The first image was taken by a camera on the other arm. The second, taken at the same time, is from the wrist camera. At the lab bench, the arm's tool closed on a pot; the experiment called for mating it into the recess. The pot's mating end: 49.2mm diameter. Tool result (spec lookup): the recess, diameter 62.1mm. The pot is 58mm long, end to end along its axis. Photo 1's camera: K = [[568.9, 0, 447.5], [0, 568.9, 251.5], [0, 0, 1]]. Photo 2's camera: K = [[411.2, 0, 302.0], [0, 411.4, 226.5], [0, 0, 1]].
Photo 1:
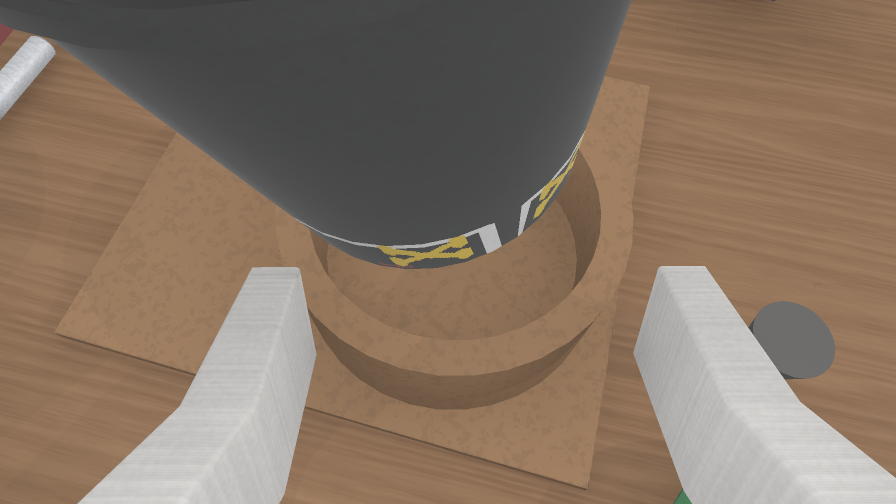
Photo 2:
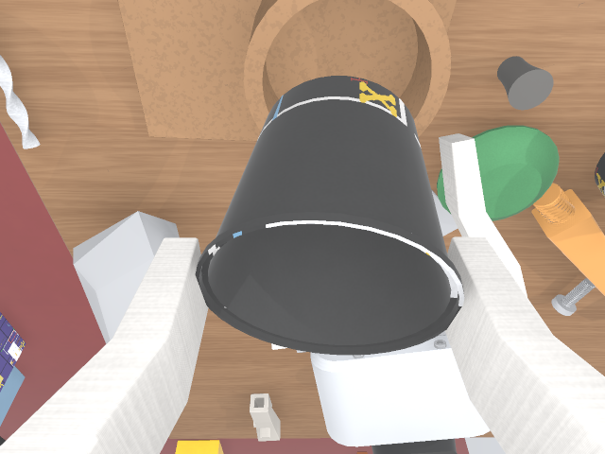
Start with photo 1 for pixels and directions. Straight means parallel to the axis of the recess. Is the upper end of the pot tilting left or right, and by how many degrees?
Left, 8.6 degrees

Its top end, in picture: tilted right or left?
left

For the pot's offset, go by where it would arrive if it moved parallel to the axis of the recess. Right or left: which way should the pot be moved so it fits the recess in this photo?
right

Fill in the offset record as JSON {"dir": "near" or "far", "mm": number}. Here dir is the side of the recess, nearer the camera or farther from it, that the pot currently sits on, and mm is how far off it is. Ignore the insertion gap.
{"dir": "near", "mm": 4.6}

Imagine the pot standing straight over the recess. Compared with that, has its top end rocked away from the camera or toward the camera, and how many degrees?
Toward the camera, 6.6 degrees.

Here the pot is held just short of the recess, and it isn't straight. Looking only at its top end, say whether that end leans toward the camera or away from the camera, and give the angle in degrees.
Toward the camera, 6.6°

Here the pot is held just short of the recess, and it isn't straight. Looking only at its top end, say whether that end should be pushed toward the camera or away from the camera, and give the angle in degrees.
Away from the camera, 6.6°
